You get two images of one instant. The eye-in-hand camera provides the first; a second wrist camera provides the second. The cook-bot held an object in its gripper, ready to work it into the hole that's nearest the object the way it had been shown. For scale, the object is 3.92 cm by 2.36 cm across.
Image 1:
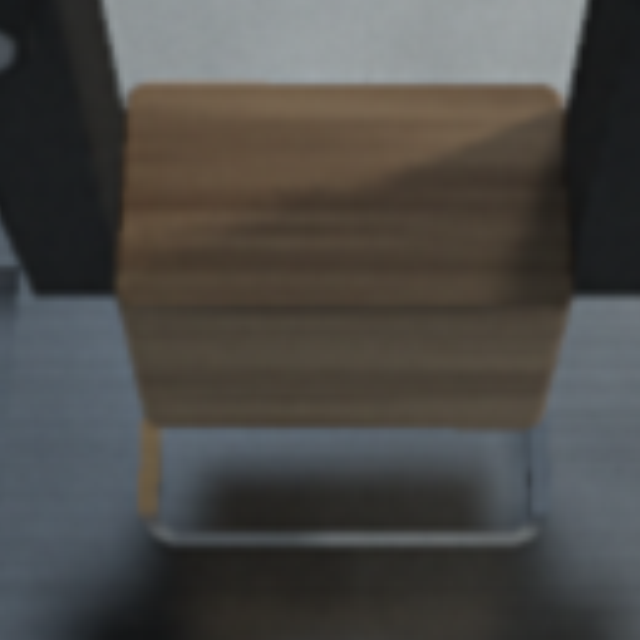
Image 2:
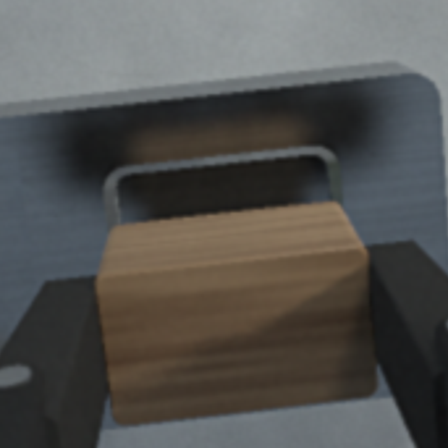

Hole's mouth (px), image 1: (344, 420)
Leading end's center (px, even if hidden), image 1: (343, 324)
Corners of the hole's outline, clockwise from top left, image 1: (163, 319), (525, 319), (535, 527), (154, 527)
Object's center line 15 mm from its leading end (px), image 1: (344, 241)
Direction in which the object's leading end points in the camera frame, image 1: [-0.01, 0.36, 0.93]
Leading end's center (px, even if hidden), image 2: (231, 279)
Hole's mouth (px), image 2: (227, 231)
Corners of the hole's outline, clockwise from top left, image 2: (111, 178), (328, 154), (339, 283), (128, 307)
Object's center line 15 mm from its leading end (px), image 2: (236, 316)
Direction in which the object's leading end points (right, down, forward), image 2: [-0.04, -0.17, 0.99]
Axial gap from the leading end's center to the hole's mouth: 22.9 mm
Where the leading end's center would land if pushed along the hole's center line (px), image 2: (227, 236)
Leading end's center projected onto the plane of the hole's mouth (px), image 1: (343, 428)
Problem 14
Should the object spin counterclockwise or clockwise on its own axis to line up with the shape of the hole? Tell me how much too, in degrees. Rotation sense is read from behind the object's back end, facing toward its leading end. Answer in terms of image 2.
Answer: 0 degrees
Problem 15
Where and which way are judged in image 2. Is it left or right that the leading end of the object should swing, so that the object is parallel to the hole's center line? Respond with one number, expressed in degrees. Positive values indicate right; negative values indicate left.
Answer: 0
